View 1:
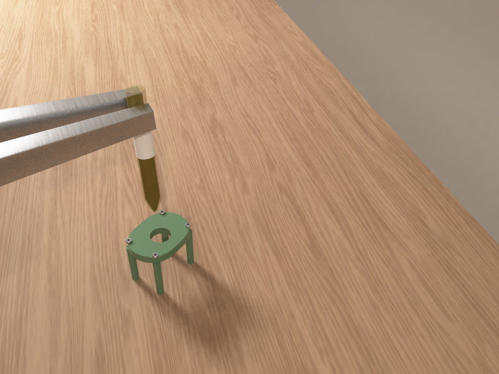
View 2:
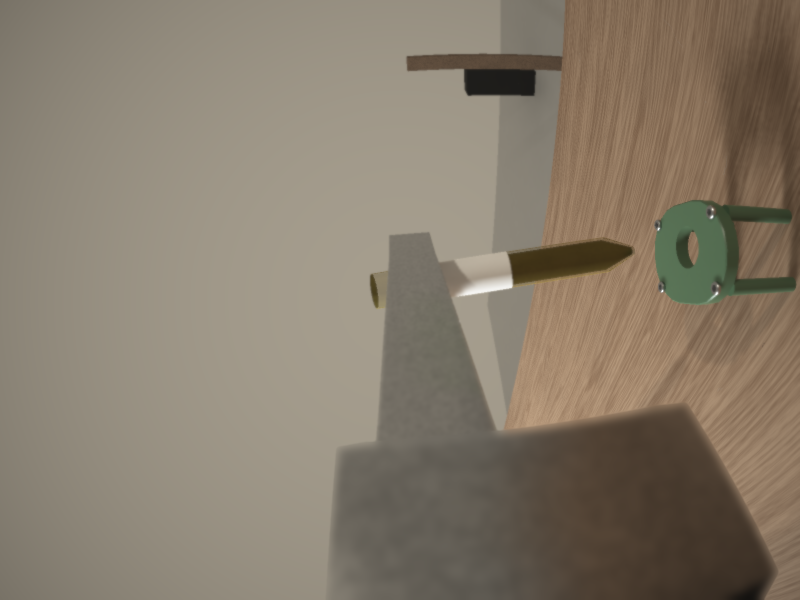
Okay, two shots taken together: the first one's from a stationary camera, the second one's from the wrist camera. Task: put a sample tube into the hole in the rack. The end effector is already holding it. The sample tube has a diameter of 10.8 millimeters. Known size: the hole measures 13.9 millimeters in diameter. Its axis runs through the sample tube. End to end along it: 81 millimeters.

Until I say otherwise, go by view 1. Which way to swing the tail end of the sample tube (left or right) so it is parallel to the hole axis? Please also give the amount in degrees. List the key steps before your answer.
Tip at (154, 211)
50 mm back along its center line: (143, 140)
If it were straight, that would be at (146, 146)
The difference has a component of 2.3 px left
At about 1.78 px/mm, that's 2.3 / 1.78 = 1.3 mm
Its tail end leans asin(1.3 / 50) = 1° that way, so its tip points right
So: 1° right
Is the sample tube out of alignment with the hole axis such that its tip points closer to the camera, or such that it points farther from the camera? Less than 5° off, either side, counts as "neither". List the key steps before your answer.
If it were straight, the sample tube would be seen about 48° from end-on
It's seen about 55° from end-on
Its tail end leans 55 - 48 = 7° farther from the camera, so its tip points closer to the camera
So: closer
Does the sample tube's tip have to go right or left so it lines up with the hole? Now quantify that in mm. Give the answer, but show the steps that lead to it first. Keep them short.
Tip at (154, 211), hole at (160, 235)
Gap along the axis ≈ 22.3 mm
Pushed straight in, it lands at (158, 235)
Its miss has a component of 2.3 px left
Scale that way ≈ 1.54 px/mm
Offset = 2.3 / 1.54 = 1.5 mm
So: 1.5 mm right
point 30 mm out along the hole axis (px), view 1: (156, 201)
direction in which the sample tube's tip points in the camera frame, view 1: [0.03, 0.84, 0.54]
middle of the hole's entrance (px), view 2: (686, 247)
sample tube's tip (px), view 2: (633, 250)
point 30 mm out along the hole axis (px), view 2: (609, 248)
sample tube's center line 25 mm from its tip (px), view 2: (559, 261)
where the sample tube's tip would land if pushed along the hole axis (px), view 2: (689, 249)
